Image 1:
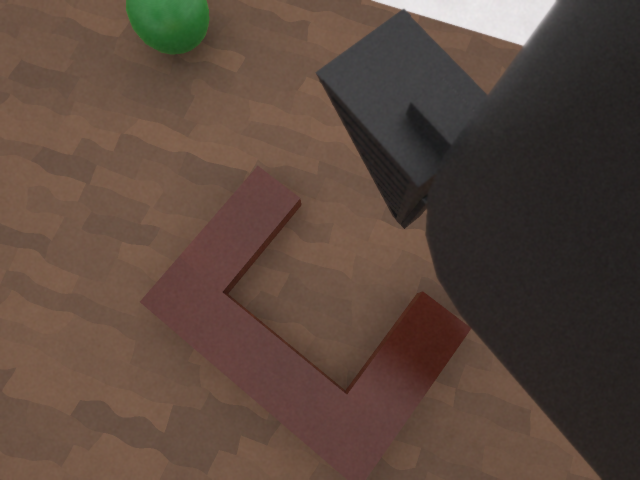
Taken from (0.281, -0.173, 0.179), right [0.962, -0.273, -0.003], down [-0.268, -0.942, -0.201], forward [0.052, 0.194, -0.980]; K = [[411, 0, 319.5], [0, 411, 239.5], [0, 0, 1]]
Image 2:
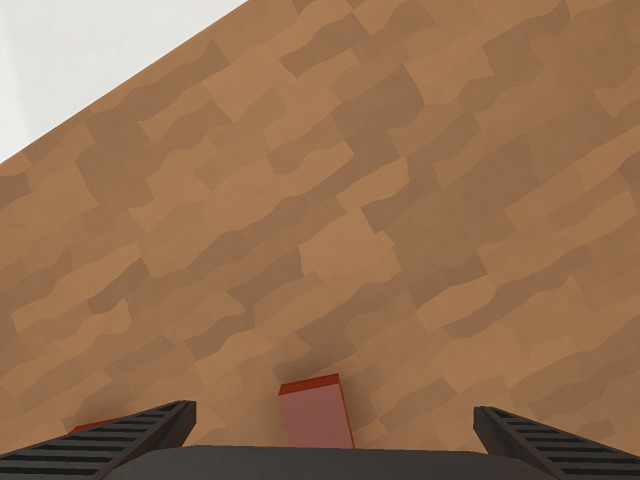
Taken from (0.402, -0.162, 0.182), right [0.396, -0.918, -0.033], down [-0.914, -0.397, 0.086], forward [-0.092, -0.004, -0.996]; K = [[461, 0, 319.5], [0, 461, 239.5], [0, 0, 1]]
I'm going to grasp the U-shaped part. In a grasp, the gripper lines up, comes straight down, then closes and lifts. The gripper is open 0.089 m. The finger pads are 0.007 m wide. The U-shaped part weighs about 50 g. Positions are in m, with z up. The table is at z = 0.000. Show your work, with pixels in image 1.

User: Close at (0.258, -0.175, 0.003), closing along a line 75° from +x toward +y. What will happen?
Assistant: Open fingertips: (271, 239) and (269, 459)
Their height above the table: 0.003 m
Way in: a finger hits the U-shaped part at (272, 231).
Answer: A finger hits the U-shaped part on the way in.
